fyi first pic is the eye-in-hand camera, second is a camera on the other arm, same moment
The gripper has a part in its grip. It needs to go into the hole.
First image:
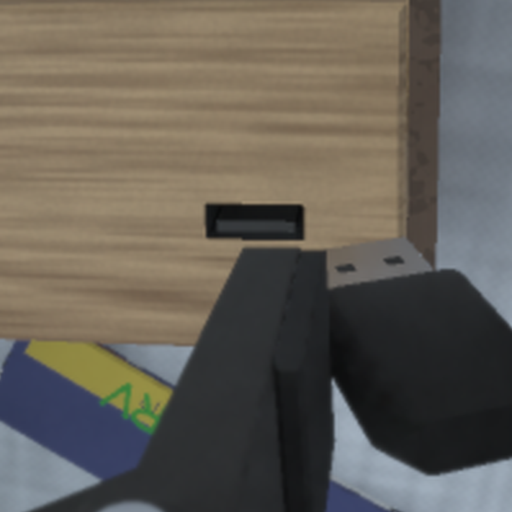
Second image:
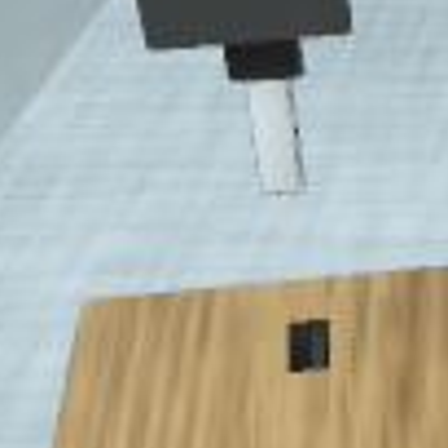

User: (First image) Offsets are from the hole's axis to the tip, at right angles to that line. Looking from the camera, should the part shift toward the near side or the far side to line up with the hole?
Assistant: Far side
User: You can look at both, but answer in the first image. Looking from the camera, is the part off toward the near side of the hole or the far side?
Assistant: Near side
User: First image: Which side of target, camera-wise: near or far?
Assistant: Near.
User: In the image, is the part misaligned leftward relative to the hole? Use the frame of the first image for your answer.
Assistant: No
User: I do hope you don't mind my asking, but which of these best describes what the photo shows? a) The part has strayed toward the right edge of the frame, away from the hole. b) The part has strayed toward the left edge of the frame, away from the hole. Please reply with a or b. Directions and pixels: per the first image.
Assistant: a
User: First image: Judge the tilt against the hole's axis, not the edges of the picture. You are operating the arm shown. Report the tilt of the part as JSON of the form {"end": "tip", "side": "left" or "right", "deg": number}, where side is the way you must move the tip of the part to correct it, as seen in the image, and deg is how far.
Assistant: {"end": "tip", "side": "right", "deg": 20}
